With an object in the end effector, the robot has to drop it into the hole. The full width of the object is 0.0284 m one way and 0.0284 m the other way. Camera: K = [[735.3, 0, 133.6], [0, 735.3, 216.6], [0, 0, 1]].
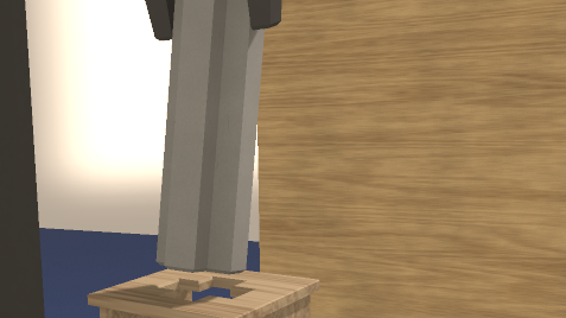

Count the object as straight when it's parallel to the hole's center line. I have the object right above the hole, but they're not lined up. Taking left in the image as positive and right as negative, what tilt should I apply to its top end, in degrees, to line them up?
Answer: 6°
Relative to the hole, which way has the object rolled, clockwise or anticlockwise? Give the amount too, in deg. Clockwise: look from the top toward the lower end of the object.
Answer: anticlockwise, 6°
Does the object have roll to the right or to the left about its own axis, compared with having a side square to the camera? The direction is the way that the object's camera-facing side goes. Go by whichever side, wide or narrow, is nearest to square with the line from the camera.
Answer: left
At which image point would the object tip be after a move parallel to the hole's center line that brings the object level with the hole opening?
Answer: x=200, y=288
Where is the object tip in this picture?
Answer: x=200, y=269
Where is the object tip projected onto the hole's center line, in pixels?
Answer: x=203, y=268
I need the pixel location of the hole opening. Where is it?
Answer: x=203, y=287
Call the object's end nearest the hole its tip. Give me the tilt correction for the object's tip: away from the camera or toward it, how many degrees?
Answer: Away from the camera, 7°
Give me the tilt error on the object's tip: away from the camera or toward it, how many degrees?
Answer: Toward the camera, 7°
